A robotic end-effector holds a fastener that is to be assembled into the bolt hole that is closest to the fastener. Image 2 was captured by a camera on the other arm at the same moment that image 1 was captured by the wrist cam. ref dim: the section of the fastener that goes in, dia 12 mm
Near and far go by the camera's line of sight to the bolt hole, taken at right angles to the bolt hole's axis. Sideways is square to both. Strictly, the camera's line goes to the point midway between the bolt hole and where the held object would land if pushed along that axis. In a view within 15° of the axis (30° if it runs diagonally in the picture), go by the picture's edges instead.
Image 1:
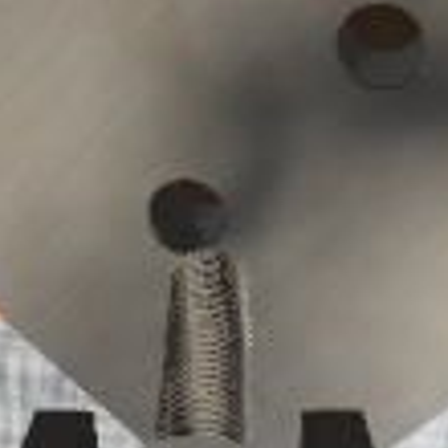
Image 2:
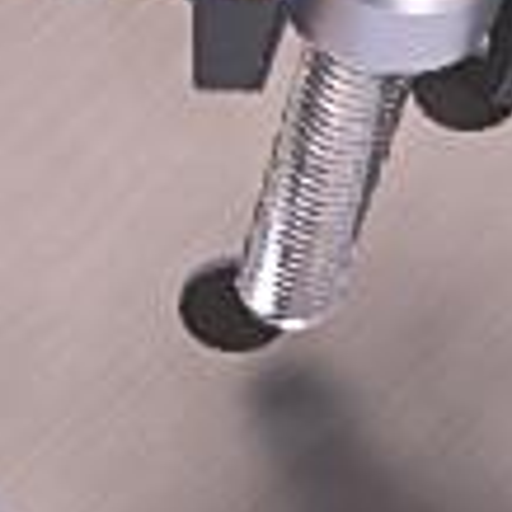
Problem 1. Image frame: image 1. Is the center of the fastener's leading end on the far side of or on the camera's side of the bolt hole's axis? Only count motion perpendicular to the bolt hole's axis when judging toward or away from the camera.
far side

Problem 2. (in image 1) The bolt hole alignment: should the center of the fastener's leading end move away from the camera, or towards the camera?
towards

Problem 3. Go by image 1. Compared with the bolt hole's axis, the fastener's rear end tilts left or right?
right

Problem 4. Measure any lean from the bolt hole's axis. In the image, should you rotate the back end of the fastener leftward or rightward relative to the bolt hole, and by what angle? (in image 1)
Leftward, 8°

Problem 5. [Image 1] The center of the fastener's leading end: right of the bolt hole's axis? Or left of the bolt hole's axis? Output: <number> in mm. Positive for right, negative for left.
7.1

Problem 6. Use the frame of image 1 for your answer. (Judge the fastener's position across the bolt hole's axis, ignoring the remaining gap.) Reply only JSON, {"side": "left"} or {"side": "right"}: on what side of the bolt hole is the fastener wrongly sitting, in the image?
{"side": "right"}
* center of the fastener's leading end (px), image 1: [210, 281]
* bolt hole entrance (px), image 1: [187, 218]
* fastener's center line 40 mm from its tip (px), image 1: [202, 433]
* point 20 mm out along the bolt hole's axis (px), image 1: [161, 274]
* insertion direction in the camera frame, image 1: [0.15, -0.52, 0.84]
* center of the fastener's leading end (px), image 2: [287, 286]
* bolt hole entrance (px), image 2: [235, 303]
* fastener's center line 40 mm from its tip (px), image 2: [353, 76]
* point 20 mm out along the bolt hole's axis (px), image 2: [236, 207]
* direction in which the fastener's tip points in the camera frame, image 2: [-0.09, 0.49, 0.87]
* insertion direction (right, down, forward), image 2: [0.06, 0.49, 0.87]
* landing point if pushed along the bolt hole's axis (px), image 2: [285, 338]
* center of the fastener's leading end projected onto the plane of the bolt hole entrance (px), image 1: [222, 249]

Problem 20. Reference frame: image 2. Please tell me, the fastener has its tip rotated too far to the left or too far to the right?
Too far to the left.

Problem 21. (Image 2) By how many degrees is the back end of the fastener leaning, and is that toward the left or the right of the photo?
8°, toward the right.
